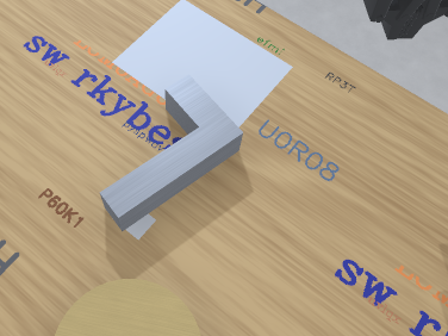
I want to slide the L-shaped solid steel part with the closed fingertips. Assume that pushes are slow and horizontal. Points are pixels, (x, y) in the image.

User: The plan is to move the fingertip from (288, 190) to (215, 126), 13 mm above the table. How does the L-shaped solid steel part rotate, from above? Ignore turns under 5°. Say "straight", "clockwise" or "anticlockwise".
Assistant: anticlockwise
